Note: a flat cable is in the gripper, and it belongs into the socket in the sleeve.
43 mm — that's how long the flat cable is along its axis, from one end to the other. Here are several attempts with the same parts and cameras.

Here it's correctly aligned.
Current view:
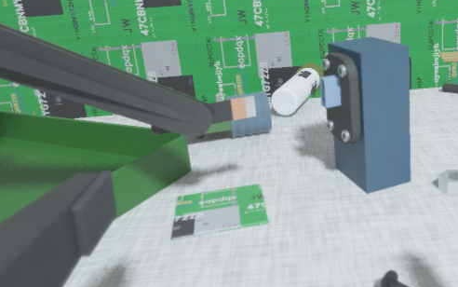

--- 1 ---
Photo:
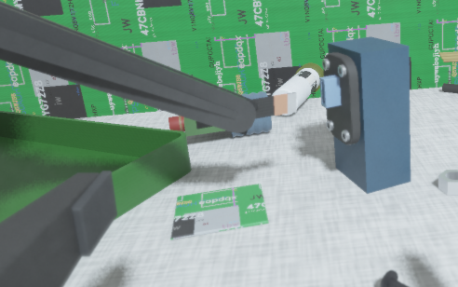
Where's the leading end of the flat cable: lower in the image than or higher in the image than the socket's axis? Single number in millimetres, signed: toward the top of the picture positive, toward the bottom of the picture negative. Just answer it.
-2
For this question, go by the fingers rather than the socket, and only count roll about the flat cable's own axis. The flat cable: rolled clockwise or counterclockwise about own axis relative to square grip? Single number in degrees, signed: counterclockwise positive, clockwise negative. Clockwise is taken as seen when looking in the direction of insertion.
-9
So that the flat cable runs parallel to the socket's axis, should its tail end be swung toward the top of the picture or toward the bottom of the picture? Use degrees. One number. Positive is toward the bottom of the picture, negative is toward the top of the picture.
1
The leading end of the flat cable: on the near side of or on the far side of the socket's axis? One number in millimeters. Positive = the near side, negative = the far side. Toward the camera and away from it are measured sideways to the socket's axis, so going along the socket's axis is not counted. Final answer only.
5
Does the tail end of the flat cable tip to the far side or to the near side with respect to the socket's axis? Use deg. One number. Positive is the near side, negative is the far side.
1
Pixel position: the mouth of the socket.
[322, 92]

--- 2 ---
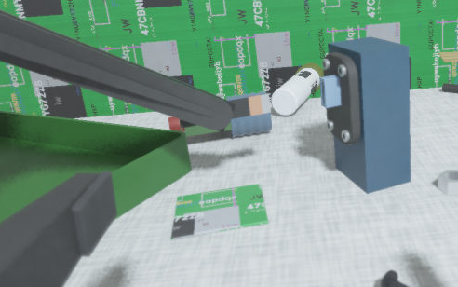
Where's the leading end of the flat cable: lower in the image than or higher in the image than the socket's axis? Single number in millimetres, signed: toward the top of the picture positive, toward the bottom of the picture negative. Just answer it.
0
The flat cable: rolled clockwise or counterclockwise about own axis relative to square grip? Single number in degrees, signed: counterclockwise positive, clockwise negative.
6
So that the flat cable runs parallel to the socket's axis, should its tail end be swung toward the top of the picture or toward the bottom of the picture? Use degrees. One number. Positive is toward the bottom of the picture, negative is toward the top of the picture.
1
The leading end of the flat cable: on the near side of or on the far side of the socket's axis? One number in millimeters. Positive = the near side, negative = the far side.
-24
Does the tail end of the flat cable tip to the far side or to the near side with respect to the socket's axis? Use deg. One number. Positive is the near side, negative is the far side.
0
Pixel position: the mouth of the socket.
[322, 92]

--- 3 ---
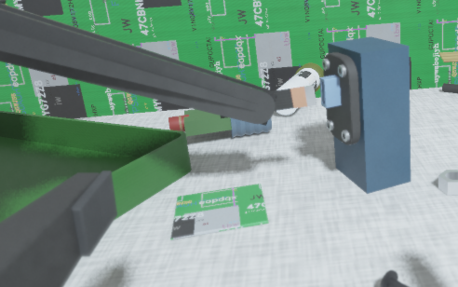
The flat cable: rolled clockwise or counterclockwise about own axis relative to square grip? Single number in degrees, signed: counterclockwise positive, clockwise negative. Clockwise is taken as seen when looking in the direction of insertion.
1
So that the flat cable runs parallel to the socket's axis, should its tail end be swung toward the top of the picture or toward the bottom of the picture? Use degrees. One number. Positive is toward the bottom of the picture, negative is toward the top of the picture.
2
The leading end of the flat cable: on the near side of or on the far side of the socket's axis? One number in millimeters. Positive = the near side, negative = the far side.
7
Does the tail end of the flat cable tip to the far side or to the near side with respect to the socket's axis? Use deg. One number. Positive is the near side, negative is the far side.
-24
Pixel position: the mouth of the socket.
[322, 92]

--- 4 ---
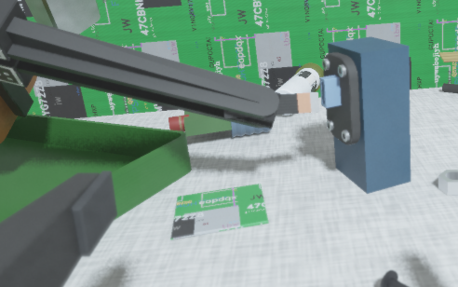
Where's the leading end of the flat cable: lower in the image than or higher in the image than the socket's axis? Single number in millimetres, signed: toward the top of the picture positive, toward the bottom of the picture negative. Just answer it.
-4
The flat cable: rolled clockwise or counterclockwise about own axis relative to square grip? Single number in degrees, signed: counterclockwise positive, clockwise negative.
-22
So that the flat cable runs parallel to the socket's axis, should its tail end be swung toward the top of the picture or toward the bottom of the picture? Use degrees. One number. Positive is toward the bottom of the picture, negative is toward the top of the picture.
7
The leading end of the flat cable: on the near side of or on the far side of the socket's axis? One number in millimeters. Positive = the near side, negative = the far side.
-1
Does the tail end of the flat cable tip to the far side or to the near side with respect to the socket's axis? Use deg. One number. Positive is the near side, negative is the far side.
0
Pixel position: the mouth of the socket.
[322, 92]

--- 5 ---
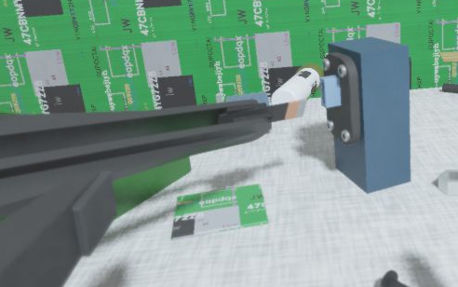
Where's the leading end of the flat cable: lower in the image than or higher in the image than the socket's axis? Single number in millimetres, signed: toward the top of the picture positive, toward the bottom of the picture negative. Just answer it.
-5
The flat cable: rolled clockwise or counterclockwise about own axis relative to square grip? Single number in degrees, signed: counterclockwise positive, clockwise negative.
20
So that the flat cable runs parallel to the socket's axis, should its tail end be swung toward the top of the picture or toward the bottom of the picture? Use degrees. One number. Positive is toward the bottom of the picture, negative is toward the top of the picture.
0
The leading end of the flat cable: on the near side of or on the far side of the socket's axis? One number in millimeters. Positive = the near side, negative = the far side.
1
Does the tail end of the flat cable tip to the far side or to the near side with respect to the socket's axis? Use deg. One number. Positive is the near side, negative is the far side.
18
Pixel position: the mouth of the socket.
[322, 92]

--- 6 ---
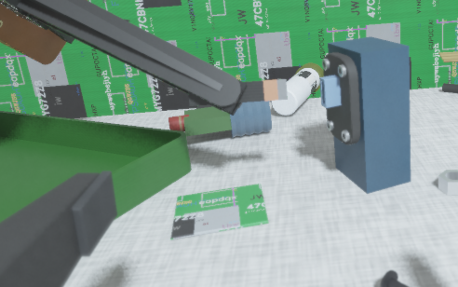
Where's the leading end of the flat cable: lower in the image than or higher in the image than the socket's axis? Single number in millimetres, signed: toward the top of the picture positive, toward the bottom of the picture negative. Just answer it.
5
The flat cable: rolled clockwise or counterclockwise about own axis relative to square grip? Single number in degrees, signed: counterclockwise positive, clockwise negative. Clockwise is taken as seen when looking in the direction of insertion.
-20
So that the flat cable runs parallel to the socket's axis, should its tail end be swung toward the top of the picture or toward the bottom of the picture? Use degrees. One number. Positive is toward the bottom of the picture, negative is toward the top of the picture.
6
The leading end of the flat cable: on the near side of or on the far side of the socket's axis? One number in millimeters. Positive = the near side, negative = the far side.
1
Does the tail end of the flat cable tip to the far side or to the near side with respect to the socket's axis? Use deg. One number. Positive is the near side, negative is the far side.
-20
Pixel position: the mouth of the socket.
[322, 92]

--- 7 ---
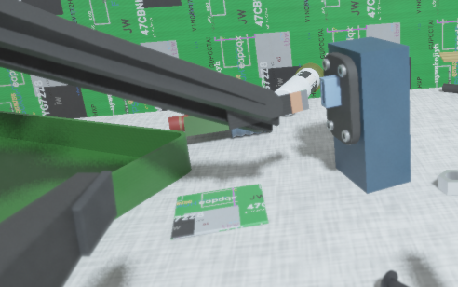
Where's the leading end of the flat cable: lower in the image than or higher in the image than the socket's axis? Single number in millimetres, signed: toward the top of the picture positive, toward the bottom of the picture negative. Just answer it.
-2
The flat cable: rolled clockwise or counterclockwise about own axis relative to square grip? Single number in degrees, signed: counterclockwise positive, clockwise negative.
-31
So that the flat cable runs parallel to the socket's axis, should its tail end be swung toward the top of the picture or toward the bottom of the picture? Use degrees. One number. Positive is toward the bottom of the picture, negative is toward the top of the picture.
-2
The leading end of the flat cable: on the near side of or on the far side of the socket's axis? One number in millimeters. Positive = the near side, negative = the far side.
-4
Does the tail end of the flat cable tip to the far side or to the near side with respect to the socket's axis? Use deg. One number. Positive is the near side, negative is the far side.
21
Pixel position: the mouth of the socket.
[322, 92]
